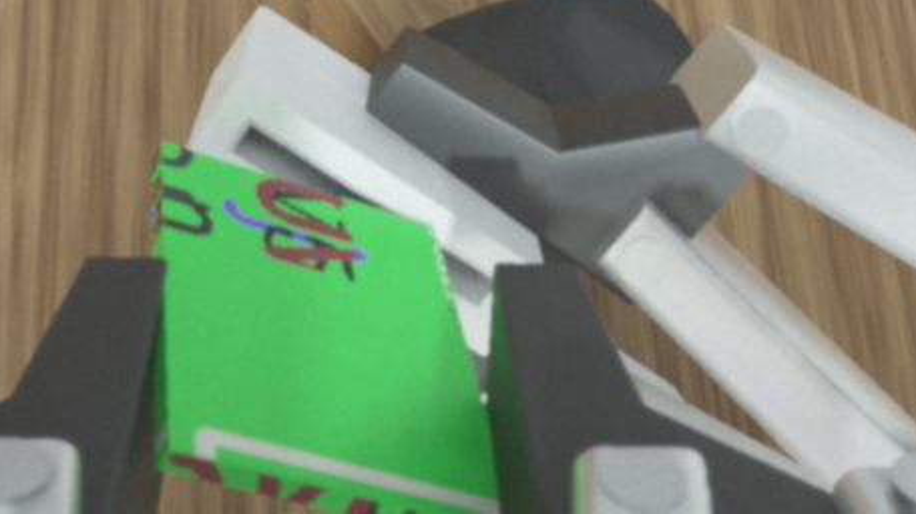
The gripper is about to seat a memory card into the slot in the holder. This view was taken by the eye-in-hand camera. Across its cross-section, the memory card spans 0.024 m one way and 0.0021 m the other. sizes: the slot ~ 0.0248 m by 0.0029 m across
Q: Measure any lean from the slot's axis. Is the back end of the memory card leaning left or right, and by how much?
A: Right, 9°
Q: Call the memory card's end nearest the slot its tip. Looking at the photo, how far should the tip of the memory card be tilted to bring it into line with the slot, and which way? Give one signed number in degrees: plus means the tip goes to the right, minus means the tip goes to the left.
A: 9°
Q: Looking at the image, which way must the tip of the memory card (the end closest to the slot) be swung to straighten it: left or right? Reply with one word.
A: right
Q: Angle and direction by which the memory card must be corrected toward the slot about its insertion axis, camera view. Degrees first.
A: 9° clockwise
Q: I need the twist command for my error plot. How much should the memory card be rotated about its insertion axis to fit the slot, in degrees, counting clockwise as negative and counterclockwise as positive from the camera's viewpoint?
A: -9°
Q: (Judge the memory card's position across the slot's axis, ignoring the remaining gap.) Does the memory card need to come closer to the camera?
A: No.
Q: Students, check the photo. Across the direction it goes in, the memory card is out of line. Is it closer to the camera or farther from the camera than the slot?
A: Closer
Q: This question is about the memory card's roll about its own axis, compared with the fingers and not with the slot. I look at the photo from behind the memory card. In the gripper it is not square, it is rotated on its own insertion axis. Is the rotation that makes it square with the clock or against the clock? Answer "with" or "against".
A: against
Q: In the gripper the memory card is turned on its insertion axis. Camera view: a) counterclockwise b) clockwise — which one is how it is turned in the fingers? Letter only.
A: b
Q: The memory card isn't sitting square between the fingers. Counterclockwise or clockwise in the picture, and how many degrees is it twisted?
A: Clockwise, 25°
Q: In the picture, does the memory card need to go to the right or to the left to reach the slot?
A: It needs to go to the right.
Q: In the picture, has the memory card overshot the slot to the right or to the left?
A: It has overshot to the left.
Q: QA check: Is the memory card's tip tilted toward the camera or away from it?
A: The tip is tilted 14° toward the camera.
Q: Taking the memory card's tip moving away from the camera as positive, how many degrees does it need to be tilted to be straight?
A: 14°
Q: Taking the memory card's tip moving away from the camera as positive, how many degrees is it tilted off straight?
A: -14°
